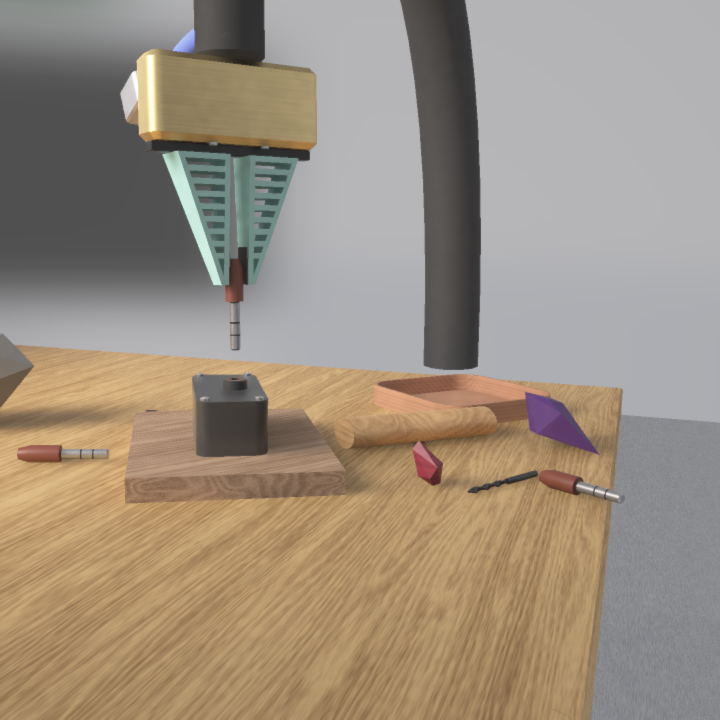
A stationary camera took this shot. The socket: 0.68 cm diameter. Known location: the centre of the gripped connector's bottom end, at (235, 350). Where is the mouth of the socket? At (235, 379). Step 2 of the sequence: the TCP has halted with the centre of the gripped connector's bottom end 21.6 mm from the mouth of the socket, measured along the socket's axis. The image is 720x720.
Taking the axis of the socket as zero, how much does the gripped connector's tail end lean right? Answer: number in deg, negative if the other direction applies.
-1
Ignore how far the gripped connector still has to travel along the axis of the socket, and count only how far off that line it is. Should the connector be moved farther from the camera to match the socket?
Yes
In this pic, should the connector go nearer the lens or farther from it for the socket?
Farther
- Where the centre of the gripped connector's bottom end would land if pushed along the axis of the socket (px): (235, 384)
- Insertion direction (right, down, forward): [-0.02, 0.99, 0.16]
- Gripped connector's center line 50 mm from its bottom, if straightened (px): (235, 268)
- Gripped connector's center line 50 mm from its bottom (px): (233, 268)
